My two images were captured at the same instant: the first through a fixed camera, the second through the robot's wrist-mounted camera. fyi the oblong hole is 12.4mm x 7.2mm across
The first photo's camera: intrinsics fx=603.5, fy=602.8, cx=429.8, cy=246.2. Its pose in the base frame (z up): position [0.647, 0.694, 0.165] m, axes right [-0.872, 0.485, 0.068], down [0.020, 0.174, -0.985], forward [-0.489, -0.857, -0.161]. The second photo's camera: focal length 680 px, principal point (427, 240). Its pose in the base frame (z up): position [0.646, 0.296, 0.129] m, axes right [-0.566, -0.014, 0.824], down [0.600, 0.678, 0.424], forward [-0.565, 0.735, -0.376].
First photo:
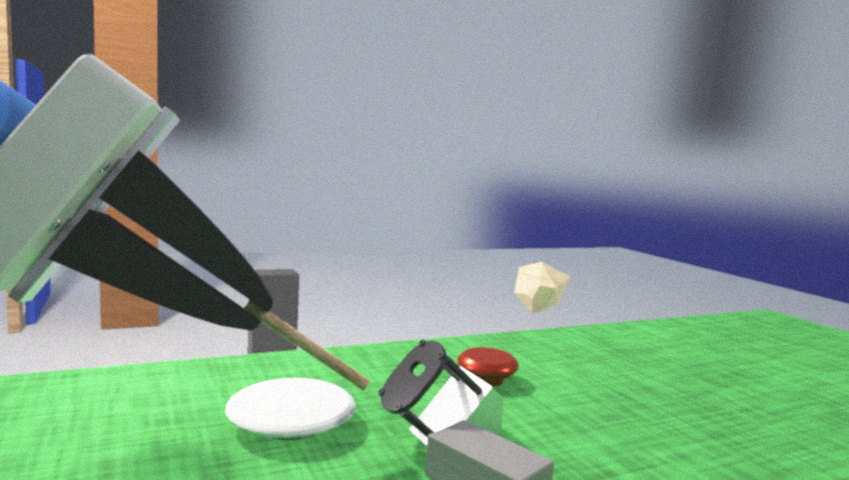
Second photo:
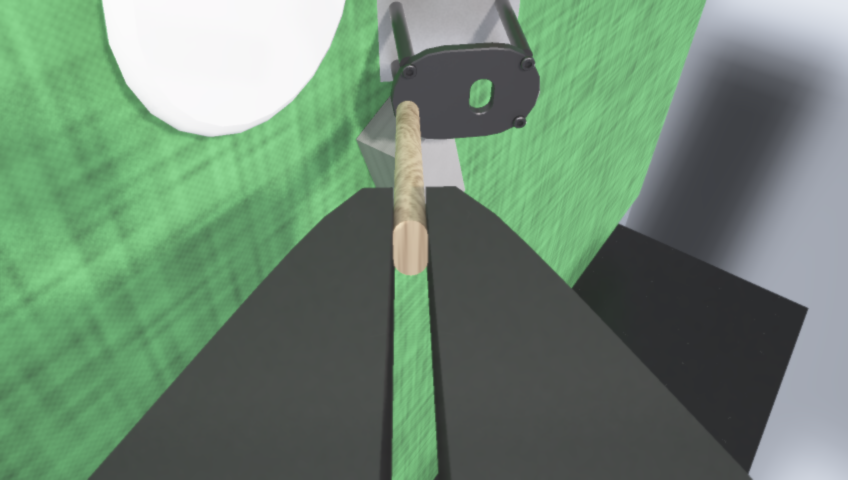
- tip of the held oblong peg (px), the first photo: (365, 384)
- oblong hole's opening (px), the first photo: (417, 368)
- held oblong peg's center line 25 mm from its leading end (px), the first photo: (327, 358)
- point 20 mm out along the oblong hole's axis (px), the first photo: (394, 347)
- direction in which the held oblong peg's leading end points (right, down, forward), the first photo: [0.79, 0.59, 0.18]
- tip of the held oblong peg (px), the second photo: (407, 120)
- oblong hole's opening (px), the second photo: (481, 97)
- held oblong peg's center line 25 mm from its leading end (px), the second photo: (408, 152)
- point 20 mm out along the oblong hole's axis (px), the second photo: (494, 138)
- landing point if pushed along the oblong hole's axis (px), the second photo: (401, 88)
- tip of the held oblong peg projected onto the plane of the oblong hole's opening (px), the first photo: (383, 400)
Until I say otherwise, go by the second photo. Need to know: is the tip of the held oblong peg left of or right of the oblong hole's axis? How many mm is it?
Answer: 22.7 mm left
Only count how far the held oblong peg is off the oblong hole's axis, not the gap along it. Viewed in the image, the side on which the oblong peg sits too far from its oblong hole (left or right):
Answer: Left
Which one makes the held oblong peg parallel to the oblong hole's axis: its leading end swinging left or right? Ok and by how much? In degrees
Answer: 1° left
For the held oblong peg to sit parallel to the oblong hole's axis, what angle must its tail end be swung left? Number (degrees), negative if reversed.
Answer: -1
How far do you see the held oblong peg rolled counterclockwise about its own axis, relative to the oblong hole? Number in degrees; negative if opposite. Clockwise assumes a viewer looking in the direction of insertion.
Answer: -1
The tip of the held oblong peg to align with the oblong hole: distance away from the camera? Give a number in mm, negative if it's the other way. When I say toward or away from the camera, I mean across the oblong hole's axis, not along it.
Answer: +10.8
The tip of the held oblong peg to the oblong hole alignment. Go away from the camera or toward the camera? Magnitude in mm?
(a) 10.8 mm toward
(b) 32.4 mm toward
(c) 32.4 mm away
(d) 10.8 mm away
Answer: d
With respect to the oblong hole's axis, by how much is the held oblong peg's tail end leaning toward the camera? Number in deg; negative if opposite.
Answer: +20
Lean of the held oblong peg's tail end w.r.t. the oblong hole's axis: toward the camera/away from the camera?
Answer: toward
